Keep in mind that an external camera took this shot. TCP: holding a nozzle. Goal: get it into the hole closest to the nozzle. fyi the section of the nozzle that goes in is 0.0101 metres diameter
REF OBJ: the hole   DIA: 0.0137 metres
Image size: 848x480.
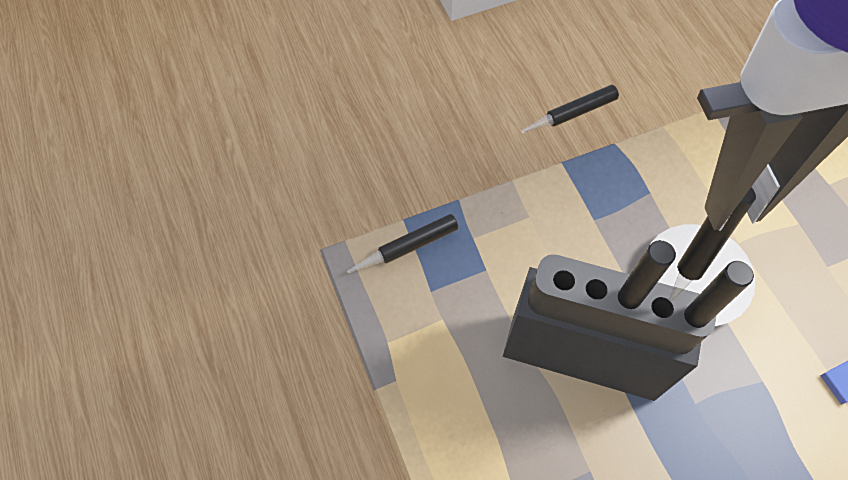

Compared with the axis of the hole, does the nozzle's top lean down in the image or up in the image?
Up
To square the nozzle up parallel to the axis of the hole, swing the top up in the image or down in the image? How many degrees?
Down, 12°
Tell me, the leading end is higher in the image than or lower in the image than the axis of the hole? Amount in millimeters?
0 mm
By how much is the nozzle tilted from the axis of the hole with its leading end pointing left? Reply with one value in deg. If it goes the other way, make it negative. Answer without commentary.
+5
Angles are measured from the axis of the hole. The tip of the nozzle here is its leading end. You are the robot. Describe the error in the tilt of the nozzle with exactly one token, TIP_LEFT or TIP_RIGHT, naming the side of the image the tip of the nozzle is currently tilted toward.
TIP_LEFT
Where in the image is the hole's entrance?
(662, 307)
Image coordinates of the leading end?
(670, 300)
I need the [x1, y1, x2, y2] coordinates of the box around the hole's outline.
[651, 297, 673, 318]
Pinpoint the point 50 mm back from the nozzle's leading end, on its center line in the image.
(702, 250)
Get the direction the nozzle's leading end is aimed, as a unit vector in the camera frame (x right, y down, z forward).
[-0.08, 0.60, 0.79]
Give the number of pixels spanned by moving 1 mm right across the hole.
1.6
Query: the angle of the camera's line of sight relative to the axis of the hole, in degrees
27°
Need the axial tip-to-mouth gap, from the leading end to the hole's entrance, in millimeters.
12 mm
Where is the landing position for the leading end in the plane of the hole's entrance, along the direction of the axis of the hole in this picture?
(664, 307)
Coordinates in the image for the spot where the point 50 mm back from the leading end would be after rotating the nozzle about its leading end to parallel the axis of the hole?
(699, 266)
